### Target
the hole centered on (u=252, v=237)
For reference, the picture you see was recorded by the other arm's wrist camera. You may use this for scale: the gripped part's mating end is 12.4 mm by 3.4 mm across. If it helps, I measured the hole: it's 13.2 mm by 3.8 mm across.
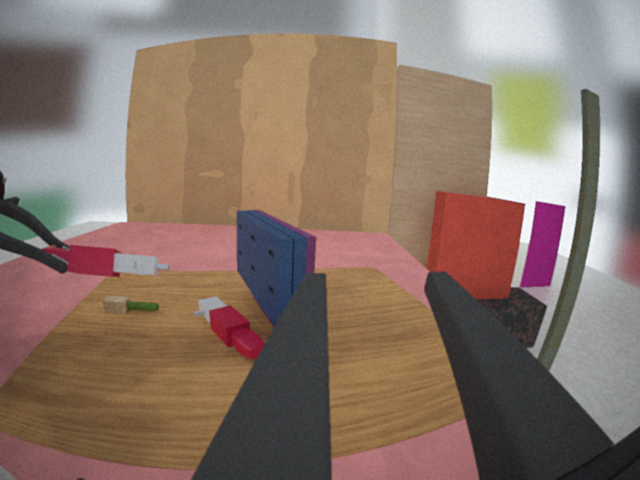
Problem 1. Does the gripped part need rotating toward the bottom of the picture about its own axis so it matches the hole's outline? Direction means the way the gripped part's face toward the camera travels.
Yes
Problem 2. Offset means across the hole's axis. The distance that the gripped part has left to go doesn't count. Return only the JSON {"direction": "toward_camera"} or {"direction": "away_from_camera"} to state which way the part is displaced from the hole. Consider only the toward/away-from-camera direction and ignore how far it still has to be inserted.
{"direction": "toward_camera"}
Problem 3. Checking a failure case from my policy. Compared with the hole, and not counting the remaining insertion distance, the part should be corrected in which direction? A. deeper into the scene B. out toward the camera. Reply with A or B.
A
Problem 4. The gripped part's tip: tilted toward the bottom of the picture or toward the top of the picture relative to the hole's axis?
Down
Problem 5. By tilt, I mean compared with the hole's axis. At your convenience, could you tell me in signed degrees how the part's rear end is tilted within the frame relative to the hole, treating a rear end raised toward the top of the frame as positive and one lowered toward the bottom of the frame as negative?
+7°
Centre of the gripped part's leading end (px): (168, 267)
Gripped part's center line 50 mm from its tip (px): (102, 262)
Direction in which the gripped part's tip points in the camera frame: [0.91, 0.07, 0.41]
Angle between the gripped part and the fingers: 23°
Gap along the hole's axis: 66 mm
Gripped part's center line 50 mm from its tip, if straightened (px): (101, 272)
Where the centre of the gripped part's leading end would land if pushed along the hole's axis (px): (258, 260)
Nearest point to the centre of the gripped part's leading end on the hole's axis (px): (167, 242)
